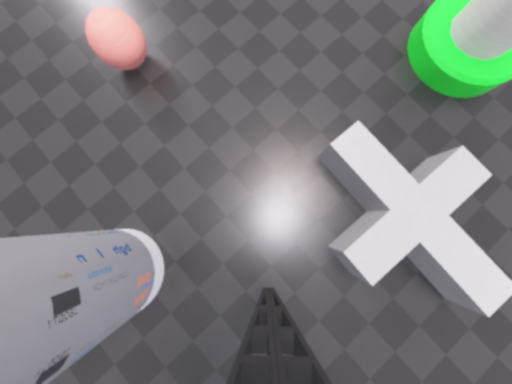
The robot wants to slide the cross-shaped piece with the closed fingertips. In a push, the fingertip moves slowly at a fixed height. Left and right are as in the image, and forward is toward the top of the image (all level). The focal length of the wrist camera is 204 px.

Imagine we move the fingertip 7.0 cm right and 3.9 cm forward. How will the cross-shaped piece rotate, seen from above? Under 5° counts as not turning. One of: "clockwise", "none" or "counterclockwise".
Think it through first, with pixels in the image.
The push goes from (268, 294) to (359, 240).
In the image, it goes mostly right.
The center of mass is at (403, 213).
The push's line passes through the center of mass.
Pushing right, through the center of mass, slides it with almost no turn.
Answer: none

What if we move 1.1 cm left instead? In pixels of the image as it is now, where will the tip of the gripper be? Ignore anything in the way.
(252, 294)

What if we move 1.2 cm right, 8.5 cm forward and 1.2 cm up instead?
(285, 178)
